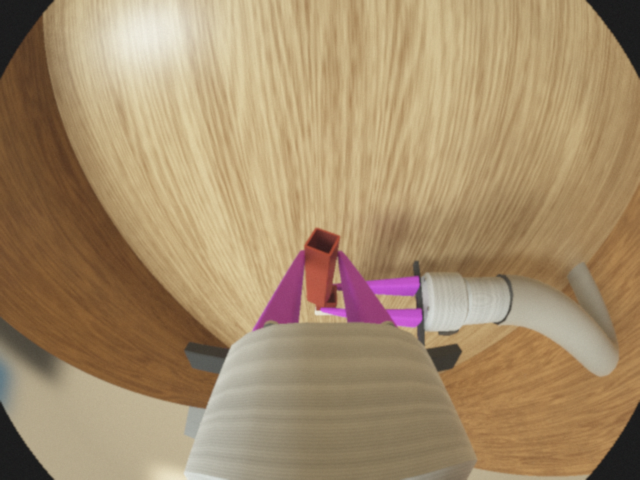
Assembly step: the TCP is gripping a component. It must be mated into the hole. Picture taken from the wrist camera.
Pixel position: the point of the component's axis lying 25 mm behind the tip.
[319, 285]
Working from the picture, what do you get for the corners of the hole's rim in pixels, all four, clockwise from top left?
[317, 285], [335, 286], [336, 303], [316, 302]
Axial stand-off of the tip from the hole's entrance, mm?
Can't tell exactly at this size: about 0 to 22 mm. A closer look would settle it.
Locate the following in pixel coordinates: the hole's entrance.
[326, 294]
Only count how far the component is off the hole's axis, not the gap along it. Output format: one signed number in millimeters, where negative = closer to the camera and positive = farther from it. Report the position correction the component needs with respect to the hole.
7.6
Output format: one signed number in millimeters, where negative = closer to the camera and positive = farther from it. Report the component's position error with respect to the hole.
-7.6
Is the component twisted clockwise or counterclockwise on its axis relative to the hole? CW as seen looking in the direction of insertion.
Clockwise
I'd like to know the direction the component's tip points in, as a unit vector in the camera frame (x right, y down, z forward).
[-0.03, 0.62, 0.78]
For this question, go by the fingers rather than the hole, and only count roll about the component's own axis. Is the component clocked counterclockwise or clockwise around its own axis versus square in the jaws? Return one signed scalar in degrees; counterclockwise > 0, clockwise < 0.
-24
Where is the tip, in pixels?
[319, 296]
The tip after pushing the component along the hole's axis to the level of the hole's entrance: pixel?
[318, 299]
